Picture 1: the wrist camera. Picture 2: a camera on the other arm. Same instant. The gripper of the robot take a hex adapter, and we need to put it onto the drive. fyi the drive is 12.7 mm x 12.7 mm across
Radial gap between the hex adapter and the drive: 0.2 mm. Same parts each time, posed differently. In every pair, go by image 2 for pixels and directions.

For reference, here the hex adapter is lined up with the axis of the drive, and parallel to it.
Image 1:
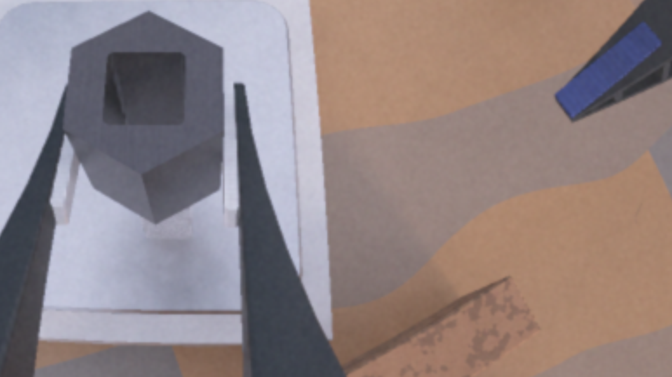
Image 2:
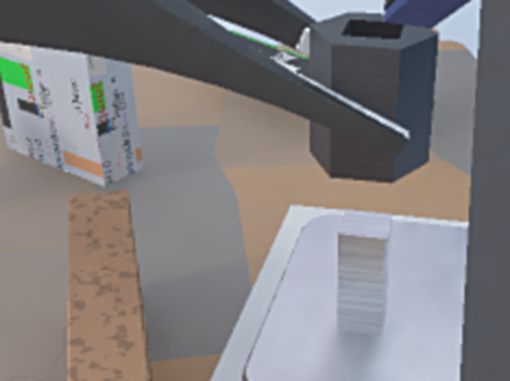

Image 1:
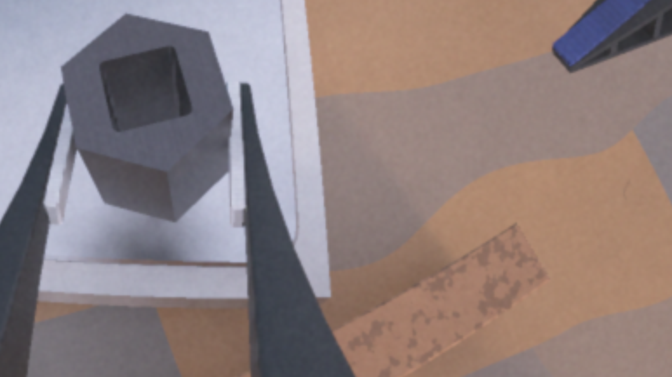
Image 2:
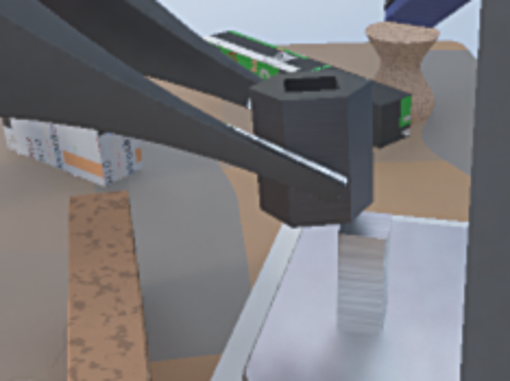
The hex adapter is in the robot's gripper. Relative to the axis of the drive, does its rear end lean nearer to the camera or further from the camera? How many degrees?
Further, 5 deg

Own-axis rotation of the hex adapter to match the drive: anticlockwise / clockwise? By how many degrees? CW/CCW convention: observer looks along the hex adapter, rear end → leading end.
Clockwise, 15 deg

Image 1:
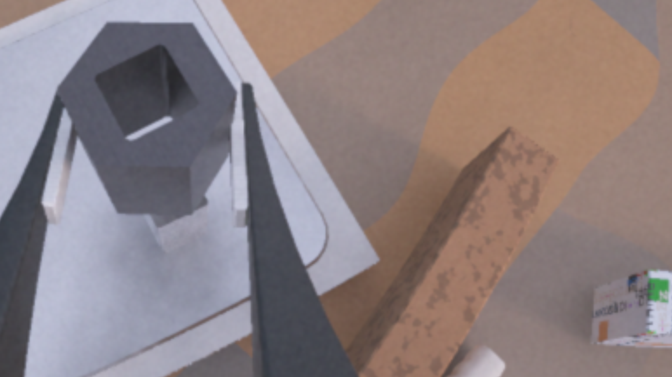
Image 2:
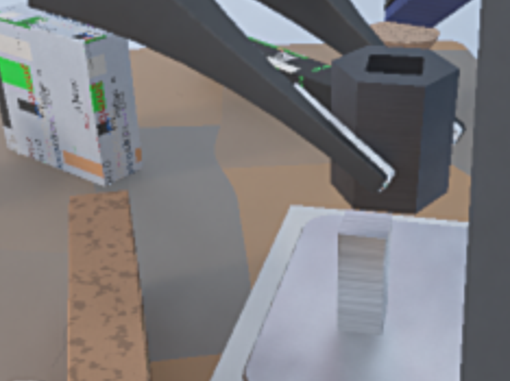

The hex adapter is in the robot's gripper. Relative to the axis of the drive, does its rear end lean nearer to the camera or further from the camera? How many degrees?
0 deg

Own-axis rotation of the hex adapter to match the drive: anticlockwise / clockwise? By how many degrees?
Clockwise, 2 deg

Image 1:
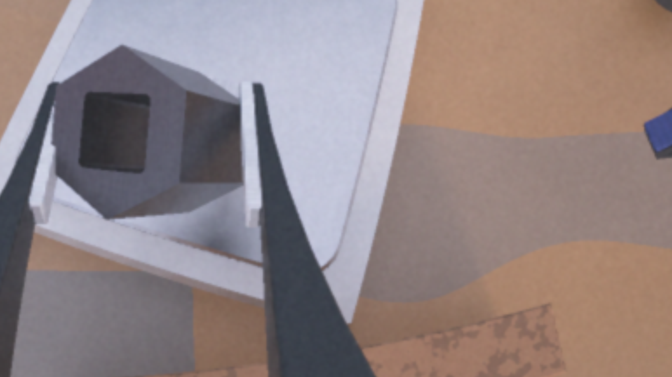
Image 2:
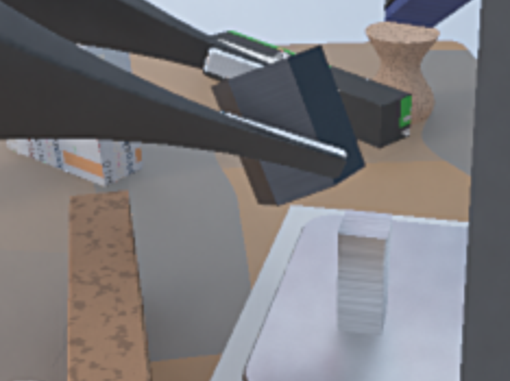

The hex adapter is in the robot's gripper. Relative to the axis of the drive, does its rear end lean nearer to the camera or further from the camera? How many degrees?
Further, 17 deg

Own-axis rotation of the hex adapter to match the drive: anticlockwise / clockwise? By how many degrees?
Clockwise, 9 deg
